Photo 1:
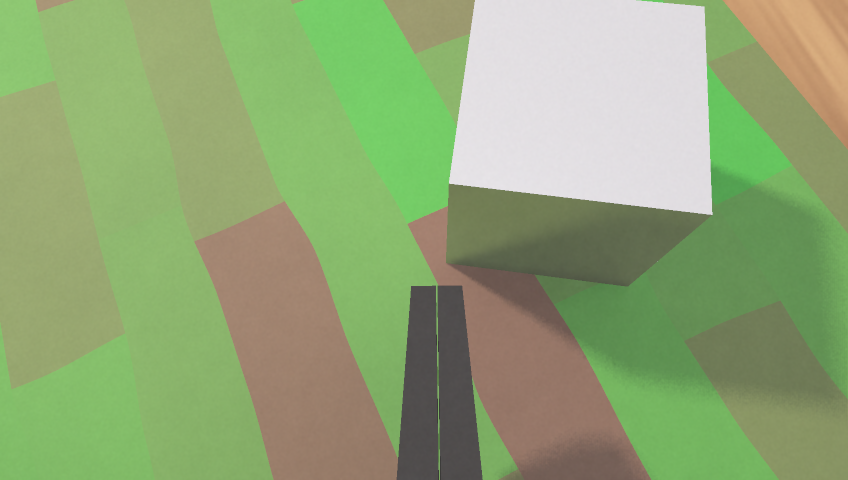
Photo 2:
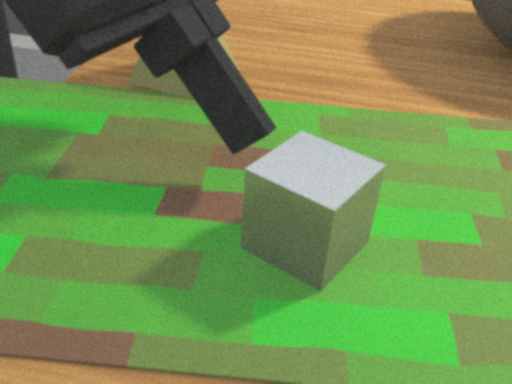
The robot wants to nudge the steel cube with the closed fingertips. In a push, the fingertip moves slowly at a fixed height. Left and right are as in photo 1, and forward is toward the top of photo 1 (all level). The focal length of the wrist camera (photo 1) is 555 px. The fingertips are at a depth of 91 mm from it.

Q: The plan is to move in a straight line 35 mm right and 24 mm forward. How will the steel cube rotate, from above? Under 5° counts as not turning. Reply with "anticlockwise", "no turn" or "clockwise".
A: anticlockwise

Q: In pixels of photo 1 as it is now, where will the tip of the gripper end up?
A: (633, 214)

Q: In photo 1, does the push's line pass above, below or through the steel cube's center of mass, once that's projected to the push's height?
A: Below it

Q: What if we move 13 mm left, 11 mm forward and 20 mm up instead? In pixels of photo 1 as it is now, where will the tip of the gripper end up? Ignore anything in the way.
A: (343, 247)

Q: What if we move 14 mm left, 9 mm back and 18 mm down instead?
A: (366, 412)

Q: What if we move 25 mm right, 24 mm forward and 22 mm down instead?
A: (551, 251)

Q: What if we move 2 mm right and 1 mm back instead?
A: (447, 354)
